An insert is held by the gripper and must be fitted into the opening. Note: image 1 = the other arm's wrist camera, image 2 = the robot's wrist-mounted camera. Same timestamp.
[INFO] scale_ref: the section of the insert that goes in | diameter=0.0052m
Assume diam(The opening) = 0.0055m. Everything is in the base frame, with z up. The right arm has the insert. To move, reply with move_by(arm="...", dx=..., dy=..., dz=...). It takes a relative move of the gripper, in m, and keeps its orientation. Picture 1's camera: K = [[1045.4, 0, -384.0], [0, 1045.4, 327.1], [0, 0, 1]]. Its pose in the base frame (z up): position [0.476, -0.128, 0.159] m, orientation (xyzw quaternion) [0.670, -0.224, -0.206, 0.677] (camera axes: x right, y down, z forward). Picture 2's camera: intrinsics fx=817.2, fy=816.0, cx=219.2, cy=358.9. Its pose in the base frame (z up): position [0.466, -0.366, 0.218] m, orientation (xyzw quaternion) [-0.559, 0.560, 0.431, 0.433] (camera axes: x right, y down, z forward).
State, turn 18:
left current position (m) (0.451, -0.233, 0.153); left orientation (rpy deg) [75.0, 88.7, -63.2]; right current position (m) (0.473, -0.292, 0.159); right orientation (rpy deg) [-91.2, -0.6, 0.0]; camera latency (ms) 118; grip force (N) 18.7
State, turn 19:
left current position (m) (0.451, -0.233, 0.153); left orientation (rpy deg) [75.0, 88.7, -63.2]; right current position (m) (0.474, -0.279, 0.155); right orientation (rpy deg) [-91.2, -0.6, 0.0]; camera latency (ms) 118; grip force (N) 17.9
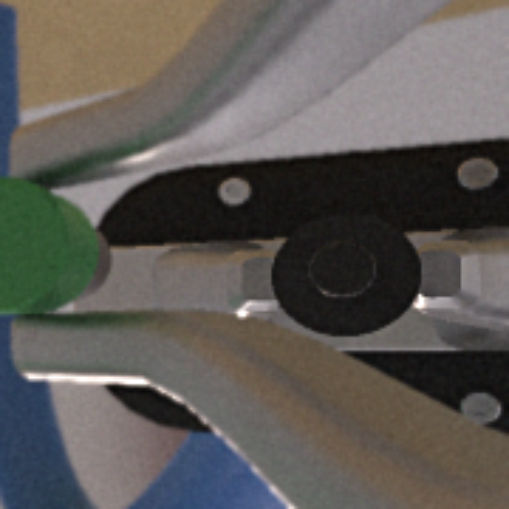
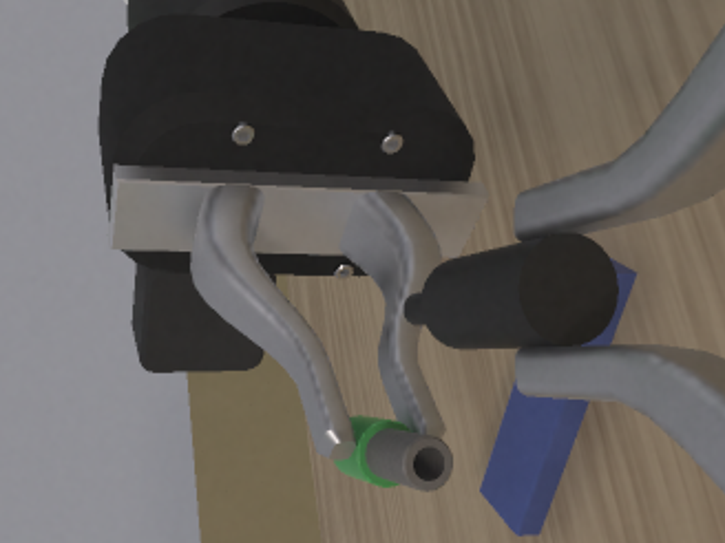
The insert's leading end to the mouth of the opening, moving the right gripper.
move_by(arm="right", dx=-0.024, dy=0.000, dz=-0.002)
